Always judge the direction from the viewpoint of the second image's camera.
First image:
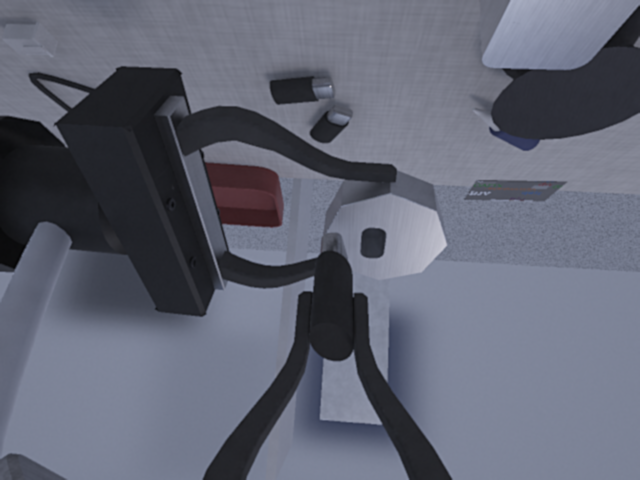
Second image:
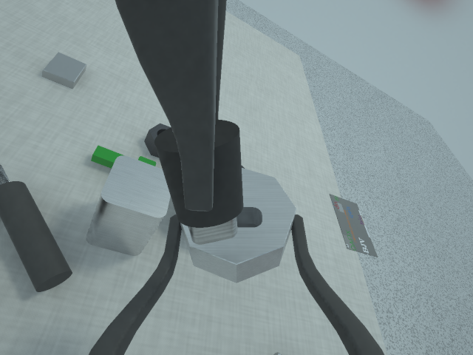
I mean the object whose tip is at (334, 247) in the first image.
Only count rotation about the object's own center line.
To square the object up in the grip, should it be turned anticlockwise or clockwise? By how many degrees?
clockwise, 13°

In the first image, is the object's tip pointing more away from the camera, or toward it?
away

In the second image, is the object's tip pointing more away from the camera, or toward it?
away

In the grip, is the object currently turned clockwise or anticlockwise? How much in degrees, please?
anticlockwise, 13°
